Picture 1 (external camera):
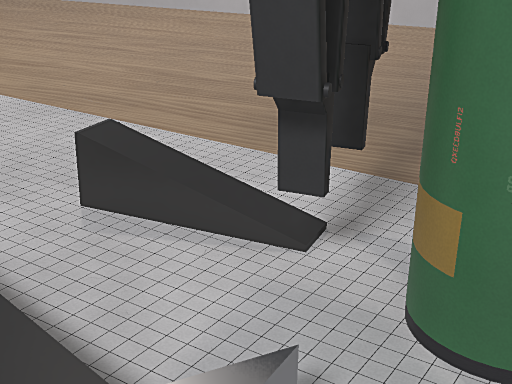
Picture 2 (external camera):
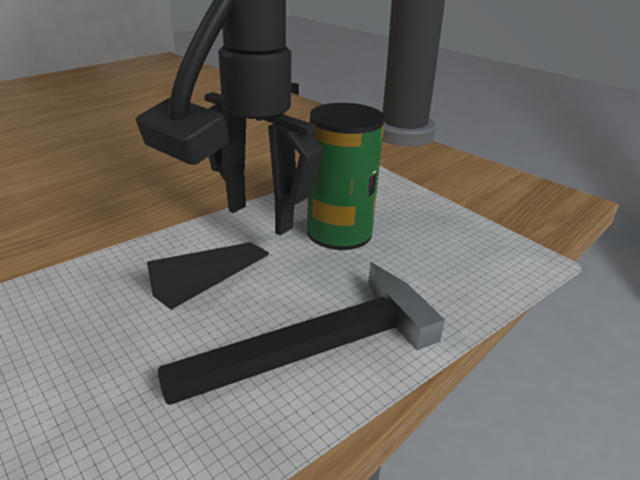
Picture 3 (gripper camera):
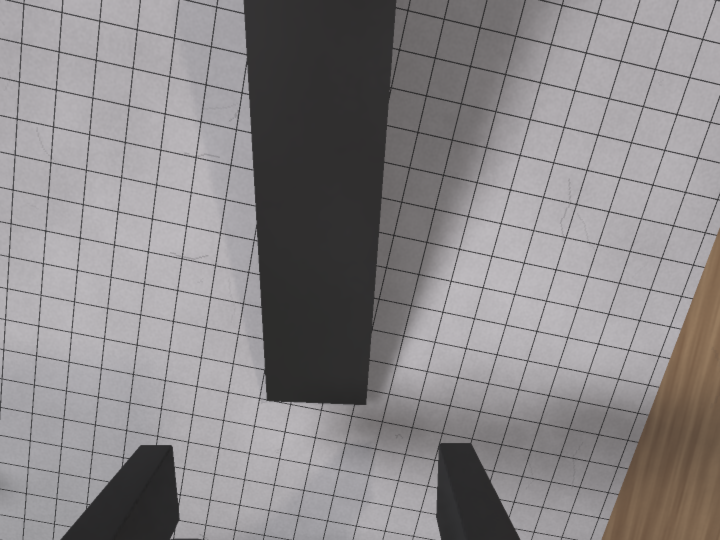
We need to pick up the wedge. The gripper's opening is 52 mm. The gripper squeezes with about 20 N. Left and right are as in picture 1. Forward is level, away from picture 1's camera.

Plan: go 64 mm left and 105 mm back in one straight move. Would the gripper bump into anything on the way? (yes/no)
no
